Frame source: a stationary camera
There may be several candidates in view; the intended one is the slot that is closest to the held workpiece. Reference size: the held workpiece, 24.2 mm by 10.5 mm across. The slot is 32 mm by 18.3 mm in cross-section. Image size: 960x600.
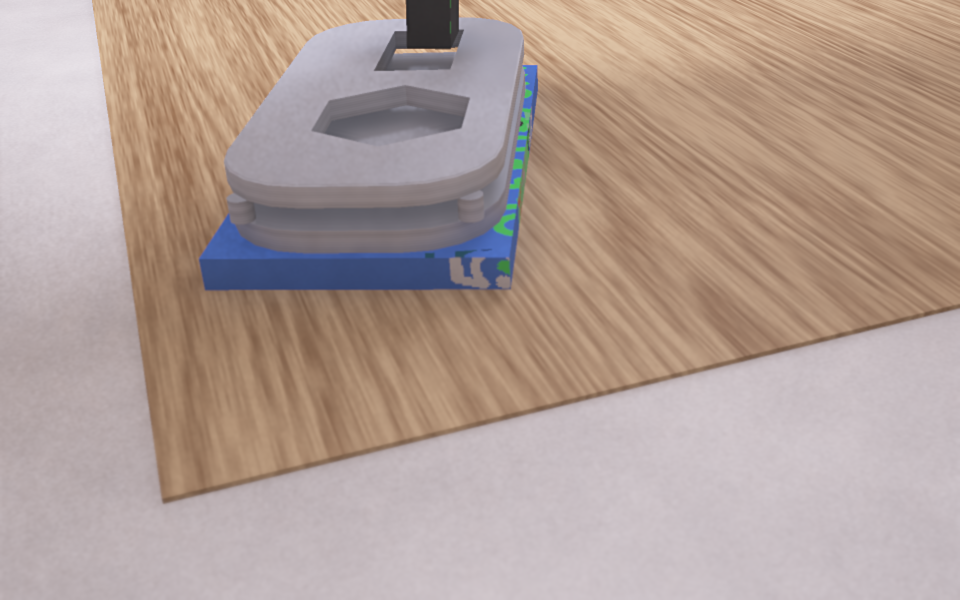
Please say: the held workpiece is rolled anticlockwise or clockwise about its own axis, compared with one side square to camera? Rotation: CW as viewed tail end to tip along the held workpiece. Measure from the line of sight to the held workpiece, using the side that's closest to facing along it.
Clockwise
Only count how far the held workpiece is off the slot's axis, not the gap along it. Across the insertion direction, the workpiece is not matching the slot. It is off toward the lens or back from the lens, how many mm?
Back from the lens, 1.3 mm.
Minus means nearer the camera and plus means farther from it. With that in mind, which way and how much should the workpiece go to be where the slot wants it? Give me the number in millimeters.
-1.3 mm
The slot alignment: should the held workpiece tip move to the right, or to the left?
Left
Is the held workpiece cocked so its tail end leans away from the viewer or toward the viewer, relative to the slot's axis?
Away
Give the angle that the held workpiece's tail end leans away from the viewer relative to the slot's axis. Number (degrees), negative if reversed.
+6
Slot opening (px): (420, 49)
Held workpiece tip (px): (433, 39)
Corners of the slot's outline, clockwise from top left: (394, 31), (464, 29), (450, 69), (373, 71)
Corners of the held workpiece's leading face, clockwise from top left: (418, 30), (459, 31), (450, 49), (406, 48)
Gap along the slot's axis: 1.8 mm
